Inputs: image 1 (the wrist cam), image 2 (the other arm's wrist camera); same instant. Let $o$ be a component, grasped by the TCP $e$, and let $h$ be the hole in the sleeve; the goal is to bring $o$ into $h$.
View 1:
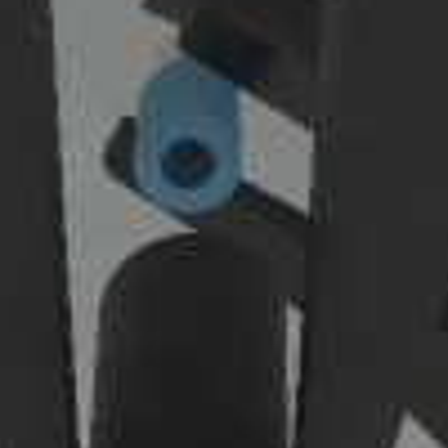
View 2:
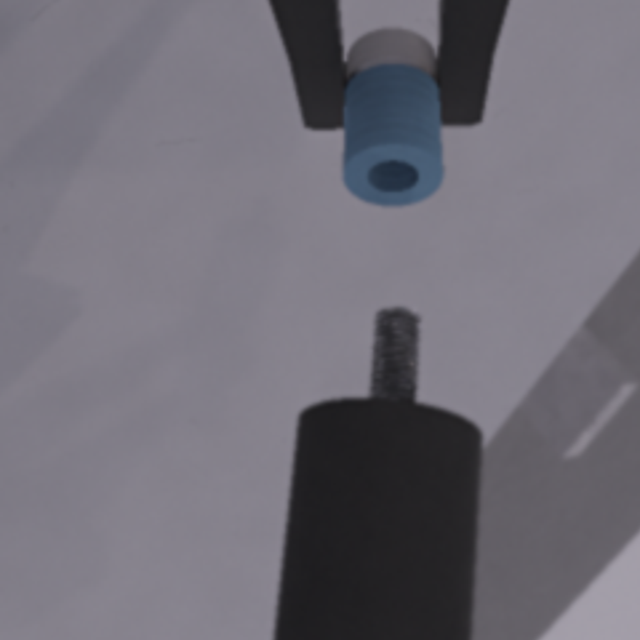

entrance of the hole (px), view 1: (188, 164)
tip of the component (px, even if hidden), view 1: (193, 265)
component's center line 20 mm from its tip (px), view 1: (191, 345)
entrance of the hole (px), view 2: (393, 176)
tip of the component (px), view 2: (399, 316)
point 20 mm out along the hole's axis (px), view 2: (394, 303)
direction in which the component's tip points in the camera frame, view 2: [0.11, -0.83, 0.55]
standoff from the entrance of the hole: 2.24 cm
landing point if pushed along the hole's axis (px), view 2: (396, 171)
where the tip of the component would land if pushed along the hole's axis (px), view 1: (193, 171)
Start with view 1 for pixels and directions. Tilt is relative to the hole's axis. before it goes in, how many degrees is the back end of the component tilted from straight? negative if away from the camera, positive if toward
+7°
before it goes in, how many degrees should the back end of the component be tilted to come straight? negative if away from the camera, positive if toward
-7°
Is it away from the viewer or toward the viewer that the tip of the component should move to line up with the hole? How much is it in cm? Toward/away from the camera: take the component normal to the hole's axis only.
0.10 cm toward
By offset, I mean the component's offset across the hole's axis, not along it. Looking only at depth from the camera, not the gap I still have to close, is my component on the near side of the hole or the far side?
It's on the far side.
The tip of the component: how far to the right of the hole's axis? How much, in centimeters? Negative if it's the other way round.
0.07
